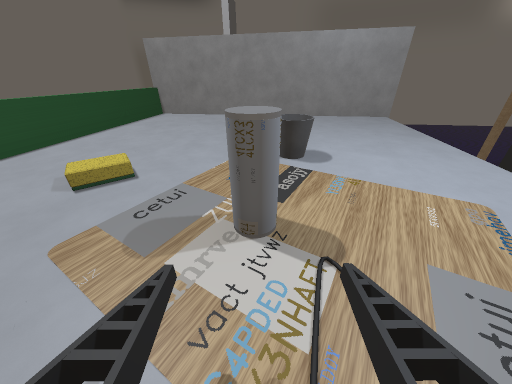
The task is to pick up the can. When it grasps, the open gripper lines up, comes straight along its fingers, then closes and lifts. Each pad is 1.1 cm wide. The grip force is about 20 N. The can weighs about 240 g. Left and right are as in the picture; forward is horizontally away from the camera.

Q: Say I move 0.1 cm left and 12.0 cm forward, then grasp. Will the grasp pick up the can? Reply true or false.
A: true

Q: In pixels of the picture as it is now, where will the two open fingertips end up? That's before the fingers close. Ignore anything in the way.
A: (213, 177) and (299, 177)

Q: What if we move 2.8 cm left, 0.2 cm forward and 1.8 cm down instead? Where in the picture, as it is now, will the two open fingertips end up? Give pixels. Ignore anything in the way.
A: (136, 289) and (287, 288)

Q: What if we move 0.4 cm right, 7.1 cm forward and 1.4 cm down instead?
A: (210, 215) and (313, 214)

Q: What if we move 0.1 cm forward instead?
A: (175, 268) and (340, 267)

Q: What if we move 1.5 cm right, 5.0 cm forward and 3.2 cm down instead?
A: (220, 247) and (330, 247)

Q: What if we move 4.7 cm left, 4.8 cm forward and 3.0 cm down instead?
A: (145, 248) and (256, 247)

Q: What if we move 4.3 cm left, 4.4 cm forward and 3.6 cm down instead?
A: (150, 257) and (261, 256)

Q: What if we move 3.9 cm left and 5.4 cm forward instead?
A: (149, 214) and (266, 213)

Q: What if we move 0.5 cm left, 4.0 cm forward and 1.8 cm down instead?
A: (191, 244) and (311, 243)
